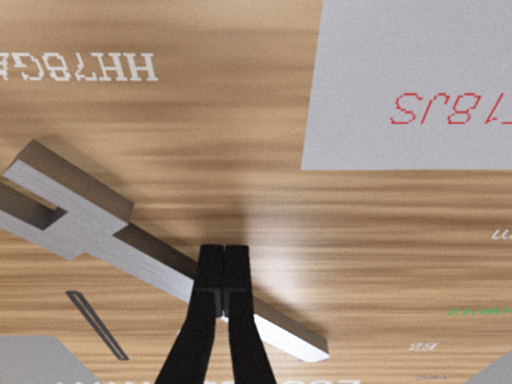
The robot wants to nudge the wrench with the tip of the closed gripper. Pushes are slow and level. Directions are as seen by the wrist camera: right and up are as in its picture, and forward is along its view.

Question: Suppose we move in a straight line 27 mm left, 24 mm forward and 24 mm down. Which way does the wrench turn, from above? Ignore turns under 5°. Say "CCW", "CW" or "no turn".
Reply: CCW
